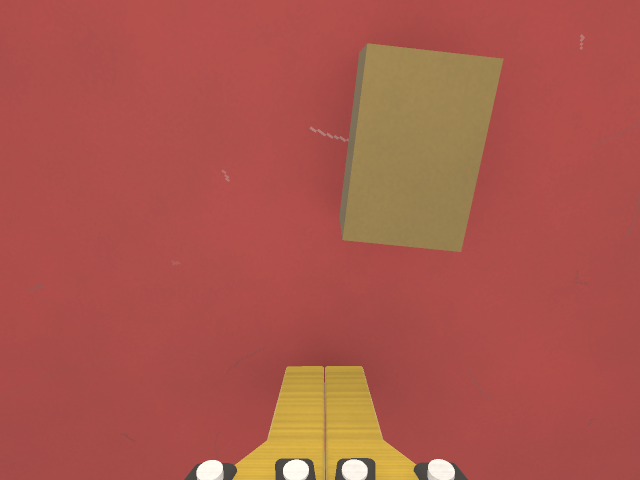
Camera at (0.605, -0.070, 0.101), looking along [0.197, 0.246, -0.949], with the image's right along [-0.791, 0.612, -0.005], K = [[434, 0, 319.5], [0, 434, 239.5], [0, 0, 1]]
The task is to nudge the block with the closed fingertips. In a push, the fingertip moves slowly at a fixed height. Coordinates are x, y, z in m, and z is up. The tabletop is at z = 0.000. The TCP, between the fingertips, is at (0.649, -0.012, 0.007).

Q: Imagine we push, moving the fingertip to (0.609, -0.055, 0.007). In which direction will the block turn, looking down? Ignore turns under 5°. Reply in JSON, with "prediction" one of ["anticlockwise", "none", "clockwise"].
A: {"prediction": "clockwise"}
